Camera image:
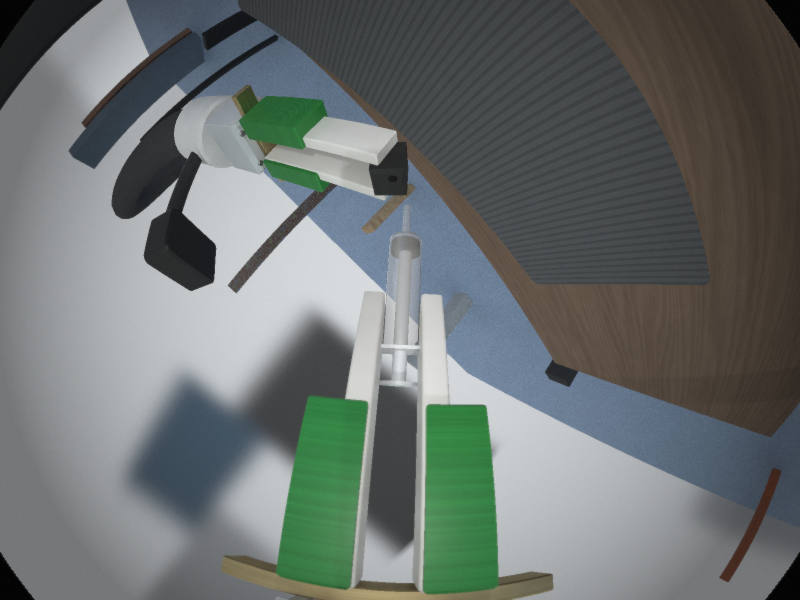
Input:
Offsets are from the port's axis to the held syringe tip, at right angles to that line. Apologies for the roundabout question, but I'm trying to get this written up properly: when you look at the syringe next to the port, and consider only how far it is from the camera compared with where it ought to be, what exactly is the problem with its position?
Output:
It's too far from the camera
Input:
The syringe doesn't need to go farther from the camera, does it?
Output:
No, it doesn't.
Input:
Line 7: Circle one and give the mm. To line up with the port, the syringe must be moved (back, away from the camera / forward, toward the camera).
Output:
Forward, toward the camera, 3.8 mm
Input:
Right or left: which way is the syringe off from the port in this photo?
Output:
It's off to the right.
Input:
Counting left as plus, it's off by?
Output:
-9.4 mm
